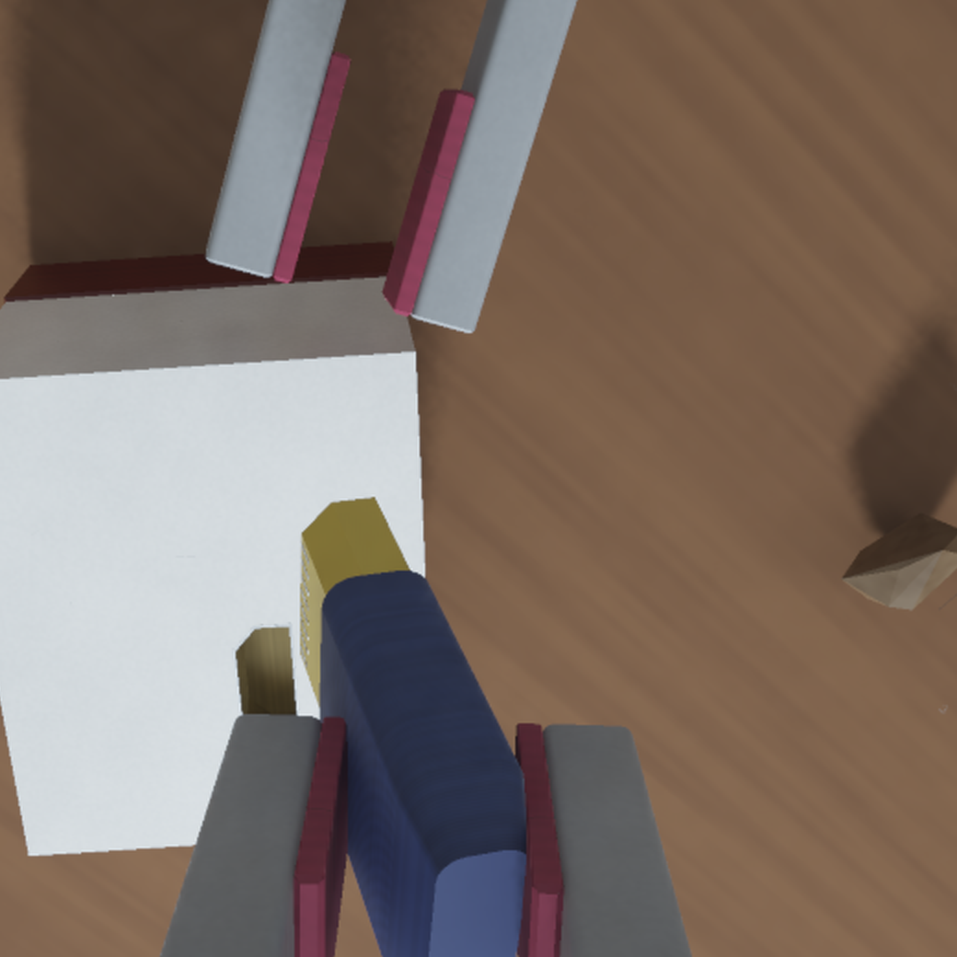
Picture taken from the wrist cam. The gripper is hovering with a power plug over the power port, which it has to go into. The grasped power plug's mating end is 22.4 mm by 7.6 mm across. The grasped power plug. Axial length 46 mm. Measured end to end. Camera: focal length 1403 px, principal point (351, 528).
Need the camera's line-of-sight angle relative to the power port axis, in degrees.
30.4 degrees
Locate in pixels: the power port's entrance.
(267, 697)
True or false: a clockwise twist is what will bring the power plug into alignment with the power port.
False
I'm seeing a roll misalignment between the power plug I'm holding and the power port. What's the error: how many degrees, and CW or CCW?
3.6° CW
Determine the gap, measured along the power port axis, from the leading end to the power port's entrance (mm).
44.9 mm
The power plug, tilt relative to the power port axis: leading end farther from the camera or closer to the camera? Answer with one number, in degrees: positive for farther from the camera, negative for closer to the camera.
-11.3
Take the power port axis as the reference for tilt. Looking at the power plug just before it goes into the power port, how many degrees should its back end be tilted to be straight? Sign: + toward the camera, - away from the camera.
+11.3°
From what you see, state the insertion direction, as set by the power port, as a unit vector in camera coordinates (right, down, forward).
[-0.03, -0.40, 0.92]
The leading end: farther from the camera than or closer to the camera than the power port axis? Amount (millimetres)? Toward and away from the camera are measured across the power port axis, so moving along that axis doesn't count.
closer, 39.6 mm
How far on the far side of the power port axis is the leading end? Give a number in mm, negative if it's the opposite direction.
-39.6
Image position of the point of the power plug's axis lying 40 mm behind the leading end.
(451, 875)
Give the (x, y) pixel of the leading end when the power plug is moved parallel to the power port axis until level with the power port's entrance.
(329, 442)
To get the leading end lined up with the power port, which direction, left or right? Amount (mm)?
left, 7.9 mm
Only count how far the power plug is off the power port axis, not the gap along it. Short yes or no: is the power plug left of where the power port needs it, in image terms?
No
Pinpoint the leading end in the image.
(335, 588)
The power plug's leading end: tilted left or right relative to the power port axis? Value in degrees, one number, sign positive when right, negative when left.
-13.4
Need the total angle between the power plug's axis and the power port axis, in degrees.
17.4 degrees
